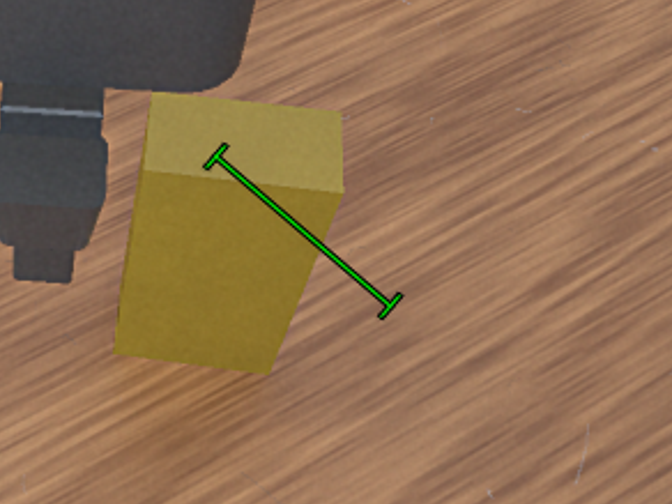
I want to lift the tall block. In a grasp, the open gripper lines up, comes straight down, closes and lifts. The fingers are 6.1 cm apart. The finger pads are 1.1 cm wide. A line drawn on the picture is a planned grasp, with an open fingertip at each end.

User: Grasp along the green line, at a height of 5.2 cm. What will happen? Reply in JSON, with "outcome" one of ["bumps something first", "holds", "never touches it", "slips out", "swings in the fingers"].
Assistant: {"outcome": "slips out"}
